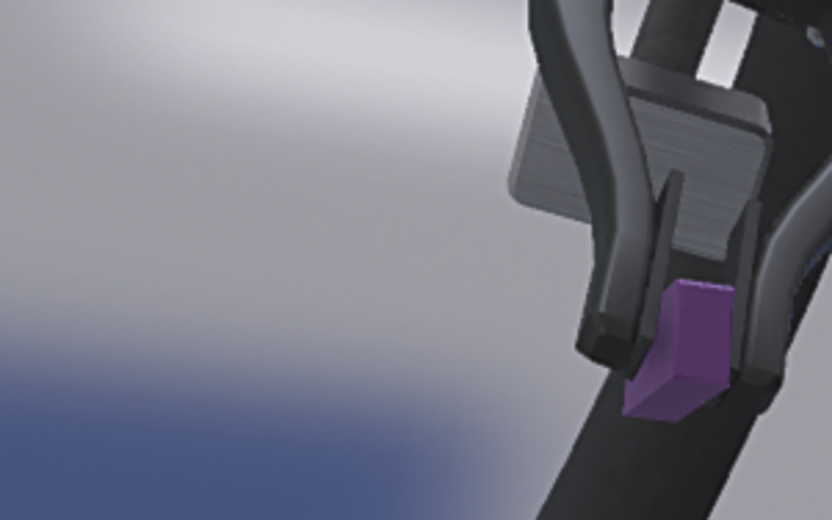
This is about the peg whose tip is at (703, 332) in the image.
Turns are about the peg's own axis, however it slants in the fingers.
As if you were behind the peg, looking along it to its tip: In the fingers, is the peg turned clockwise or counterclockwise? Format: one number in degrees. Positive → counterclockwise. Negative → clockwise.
-12
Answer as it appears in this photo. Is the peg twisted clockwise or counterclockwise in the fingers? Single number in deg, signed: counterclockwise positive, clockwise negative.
12
